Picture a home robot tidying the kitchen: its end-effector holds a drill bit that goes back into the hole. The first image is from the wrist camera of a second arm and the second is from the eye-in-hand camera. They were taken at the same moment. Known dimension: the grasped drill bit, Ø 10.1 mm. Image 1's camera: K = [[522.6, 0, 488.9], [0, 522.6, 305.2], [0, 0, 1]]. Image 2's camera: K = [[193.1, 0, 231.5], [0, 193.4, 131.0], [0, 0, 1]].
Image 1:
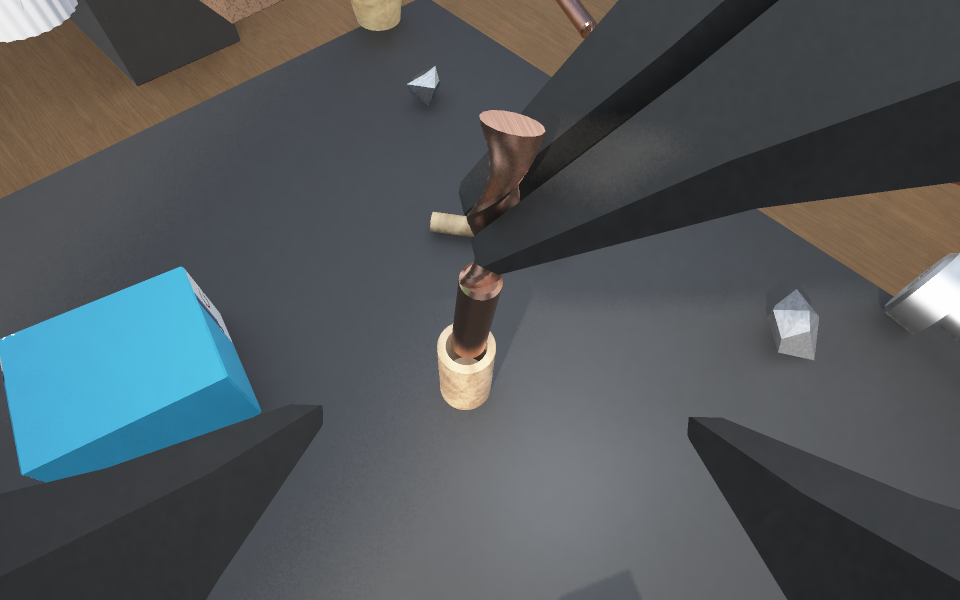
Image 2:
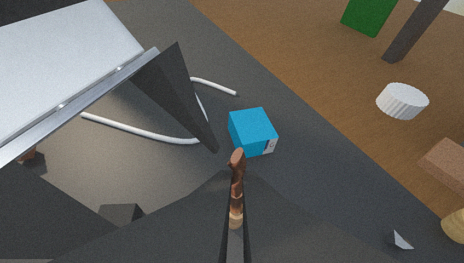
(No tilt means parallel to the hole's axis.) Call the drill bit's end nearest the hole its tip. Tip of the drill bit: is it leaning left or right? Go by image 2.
Right.
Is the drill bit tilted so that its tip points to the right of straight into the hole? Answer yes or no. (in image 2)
yes
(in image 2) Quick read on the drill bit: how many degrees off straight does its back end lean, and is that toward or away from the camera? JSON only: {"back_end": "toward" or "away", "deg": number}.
{"back_end": "toward", "deg": 4}
